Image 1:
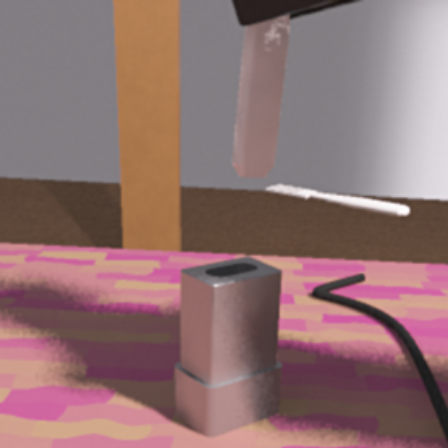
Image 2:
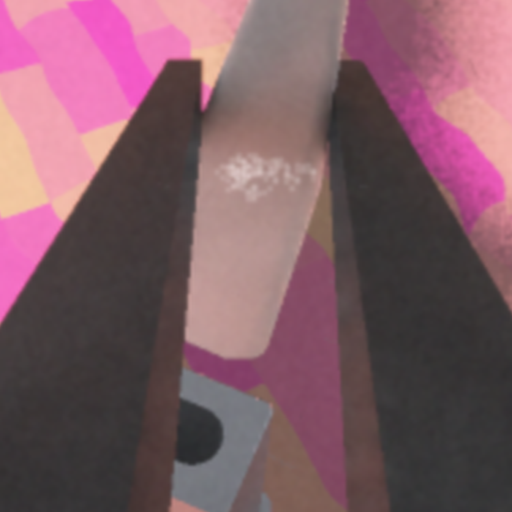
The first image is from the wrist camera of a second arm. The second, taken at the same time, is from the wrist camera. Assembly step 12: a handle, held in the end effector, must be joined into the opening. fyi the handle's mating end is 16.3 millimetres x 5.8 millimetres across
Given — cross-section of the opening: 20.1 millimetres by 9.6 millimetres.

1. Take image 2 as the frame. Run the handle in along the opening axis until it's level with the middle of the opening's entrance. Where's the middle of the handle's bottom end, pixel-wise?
(201, 441)
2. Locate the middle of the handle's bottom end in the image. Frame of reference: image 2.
(207, 337)
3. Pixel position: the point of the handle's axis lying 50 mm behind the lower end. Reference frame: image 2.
(268, 118)
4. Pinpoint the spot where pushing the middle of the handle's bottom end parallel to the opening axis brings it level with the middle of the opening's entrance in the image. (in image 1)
(248, 266)
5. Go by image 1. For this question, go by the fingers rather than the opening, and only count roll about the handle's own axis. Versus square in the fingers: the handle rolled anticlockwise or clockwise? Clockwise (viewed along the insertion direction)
clockwise
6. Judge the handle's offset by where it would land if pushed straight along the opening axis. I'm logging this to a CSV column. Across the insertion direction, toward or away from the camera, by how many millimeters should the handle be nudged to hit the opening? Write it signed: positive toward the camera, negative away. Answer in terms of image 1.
4.0
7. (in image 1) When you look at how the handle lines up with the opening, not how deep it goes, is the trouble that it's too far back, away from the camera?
Yes
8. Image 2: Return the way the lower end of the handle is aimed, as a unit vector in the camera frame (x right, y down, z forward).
[-0.19, 0.71, 0.68]
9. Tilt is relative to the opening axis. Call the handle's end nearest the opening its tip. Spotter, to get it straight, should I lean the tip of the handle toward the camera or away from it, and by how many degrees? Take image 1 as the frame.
Away from the camera, 5°
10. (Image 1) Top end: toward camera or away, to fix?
toward
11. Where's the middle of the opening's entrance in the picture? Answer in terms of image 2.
(162, 421)
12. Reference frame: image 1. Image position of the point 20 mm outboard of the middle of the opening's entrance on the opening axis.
(233, 211)
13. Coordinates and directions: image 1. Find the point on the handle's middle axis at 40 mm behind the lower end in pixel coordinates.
(266, 42)
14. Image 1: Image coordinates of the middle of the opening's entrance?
(231, 269)
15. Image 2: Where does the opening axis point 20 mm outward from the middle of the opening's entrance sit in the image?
(163, 355)
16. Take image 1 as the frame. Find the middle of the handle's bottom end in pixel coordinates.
(252, 176)
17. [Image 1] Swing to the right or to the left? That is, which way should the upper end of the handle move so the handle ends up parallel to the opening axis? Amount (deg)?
left, 4°
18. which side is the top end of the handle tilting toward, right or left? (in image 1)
right
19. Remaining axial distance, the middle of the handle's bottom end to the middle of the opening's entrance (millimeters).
30.5 mm
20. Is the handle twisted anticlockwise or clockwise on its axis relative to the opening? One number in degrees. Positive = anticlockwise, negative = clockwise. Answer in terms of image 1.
+2
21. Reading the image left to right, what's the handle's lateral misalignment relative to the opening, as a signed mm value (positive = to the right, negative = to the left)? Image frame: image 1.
+5.6 mm
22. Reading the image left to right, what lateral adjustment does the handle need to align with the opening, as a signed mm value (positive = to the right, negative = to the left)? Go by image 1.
-5.6 mm
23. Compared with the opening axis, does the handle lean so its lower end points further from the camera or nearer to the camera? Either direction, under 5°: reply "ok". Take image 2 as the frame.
ok
